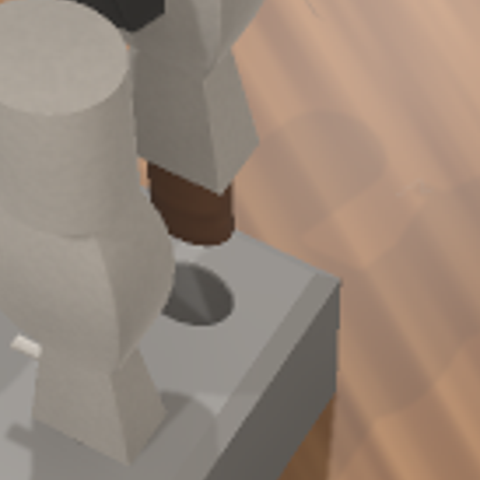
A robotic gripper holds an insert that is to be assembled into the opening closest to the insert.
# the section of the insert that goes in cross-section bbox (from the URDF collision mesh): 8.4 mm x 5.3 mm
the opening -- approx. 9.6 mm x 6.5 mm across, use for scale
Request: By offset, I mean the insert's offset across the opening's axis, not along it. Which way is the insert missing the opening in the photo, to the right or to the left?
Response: It's missing it to the right.
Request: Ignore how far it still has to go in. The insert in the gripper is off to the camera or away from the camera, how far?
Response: To the camera, 1.2 mm.
